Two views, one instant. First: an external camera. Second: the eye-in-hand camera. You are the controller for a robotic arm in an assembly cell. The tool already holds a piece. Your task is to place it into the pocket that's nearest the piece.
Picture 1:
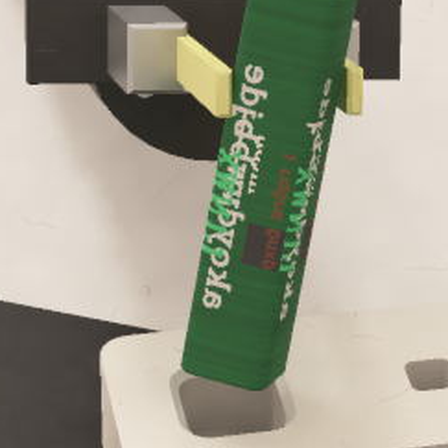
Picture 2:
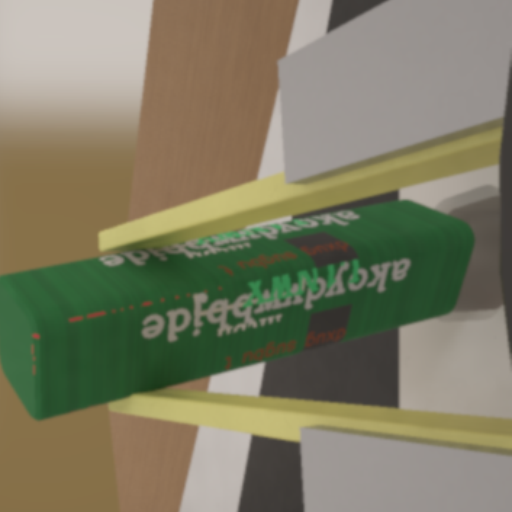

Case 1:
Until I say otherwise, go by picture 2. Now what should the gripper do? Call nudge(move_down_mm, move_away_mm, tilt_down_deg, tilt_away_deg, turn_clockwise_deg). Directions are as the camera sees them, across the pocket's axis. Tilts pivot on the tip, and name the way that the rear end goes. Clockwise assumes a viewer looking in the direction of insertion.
nudge(0.0, -0.3, -10, 18, -31)

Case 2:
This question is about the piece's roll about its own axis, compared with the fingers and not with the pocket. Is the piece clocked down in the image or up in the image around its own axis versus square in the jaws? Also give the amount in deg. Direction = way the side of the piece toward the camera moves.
29° down
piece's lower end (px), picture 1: (232, 371)
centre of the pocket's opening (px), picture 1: (232, 397)
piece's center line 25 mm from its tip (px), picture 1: (253, 262)
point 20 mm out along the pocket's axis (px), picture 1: (233, 324)
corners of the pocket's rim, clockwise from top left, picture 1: (174, 372), (271, 361), (291, 422), (191, 434)
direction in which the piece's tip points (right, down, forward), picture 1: [-0.21, 0.94, 0.27]
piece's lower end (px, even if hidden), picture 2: (425, 256)
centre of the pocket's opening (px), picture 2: (463, 256)
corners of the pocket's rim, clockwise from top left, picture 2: (432, 212), (500, 190), (500, 308), (432, 313)
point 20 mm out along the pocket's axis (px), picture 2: (363, 255)
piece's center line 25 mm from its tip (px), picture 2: (323, 278)
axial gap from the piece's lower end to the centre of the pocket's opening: 7.5 mm
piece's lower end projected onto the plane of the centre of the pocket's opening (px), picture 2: (462, 256)
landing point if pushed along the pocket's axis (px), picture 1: (232, 398)

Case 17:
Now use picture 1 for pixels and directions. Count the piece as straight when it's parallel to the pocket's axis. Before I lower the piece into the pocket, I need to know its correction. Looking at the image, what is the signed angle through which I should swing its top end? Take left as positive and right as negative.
9°

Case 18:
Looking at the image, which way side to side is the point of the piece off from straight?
Left
